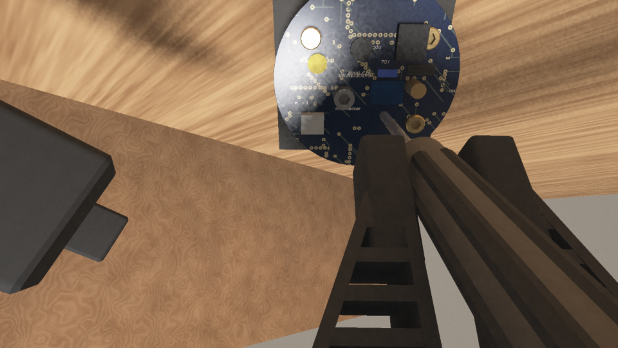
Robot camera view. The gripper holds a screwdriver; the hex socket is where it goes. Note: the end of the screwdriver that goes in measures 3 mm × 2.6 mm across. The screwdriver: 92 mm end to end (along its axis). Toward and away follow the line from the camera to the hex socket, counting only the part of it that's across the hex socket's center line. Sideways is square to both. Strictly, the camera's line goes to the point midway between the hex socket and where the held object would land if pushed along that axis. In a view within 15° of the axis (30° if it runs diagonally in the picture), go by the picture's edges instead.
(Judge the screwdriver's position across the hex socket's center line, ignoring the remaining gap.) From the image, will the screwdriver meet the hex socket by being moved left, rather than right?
Yes
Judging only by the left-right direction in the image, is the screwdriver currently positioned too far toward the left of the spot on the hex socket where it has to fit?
No
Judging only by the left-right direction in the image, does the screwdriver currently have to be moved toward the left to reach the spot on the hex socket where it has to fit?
Yes
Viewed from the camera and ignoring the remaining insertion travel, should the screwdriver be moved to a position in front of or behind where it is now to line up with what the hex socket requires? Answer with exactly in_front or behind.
in_front
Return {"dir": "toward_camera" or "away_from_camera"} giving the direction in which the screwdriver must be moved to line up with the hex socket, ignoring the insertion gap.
{"dir": "toward_camera"}
